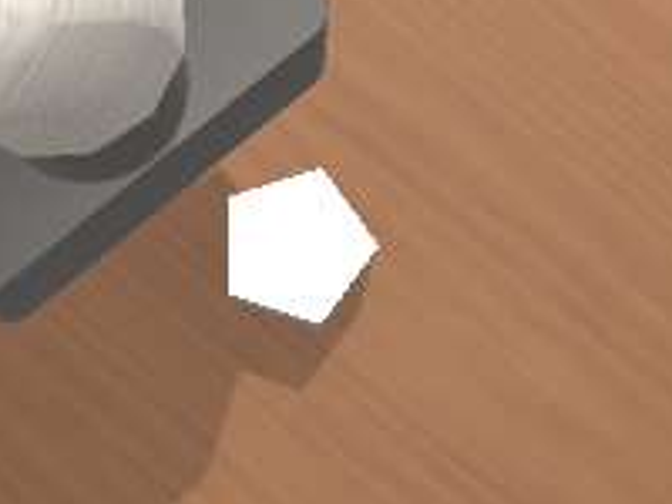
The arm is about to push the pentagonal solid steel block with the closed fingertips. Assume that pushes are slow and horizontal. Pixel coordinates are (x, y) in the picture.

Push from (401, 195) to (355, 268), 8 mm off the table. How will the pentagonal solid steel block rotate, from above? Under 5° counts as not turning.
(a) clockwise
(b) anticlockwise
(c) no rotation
a
